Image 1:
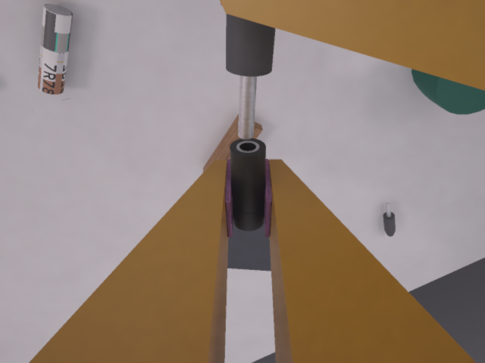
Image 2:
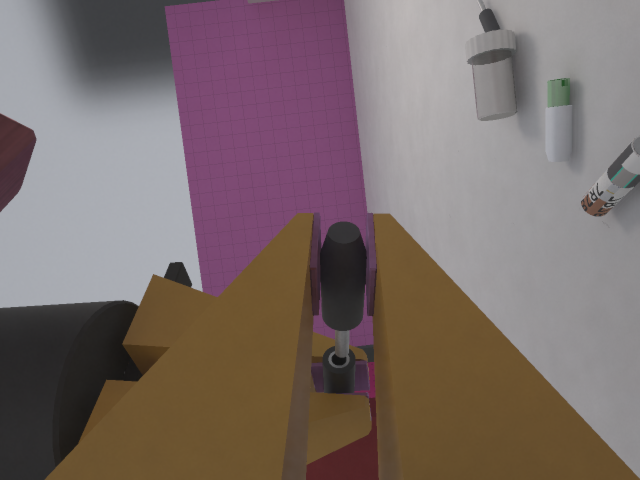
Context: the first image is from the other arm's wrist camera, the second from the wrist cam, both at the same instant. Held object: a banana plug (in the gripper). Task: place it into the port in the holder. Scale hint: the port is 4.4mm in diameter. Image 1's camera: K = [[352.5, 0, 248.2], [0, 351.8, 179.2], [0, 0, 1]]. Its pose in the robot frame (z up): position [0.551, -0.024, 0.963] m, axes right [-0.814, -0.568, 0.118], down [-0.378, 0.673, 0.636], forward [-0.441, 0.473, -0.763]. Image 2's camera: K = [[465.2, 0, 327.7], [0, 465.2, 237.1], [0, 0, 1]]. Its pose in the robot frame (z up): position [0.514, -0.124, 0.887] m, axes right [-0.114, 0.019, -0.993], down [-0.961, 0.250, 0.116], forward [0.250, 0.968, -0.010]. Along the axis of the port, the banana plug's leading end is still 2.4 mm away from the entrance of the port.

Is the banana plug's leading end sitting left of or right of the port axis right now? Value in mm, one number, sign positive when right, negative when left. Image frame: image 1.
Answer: -0.5
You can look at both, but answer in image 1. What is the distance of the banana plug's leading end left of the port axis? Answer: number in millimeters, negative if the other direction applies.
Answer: +0.5
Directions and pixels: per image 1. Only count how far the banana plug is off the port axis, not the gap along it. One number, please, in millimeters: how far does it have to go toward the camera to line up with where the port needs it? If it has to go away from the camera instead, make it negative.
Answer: +0.8 mm
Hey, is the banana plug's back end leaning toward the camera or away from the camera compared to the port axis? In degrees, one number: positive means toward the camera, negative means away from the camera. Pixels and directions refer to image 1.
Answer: 0
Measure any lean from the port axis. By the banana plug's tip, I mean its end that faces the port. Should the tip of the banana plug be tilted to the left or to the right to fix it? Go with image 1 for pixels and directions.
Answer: The tip should be tilted to the right.
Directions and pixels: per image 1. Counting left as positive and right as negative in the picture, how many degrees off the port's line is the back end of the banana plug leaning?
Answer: -3°
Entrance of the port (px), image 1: (247, 146)
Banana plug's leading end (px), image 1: (245, 137)
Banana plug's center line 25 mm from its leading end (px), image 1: (250, 36)
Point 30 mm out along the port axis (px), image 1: (246, 25)
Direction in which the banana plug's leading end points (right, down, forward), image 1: [-0.05, 0.81, 0.58]
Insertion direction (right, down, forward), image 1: [0.01, 0.81, 0.59]
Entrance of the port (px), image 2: (339, 359)
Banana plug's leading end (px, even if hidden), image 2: (341, 352)
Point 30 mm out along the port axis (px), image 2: (338, 286)
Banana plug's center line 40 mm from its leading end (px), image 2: (343, 253)
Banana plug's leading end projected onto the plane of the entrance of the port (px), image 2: (341, 357)
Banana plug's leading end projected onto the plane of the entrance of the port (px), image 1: (245, 145)
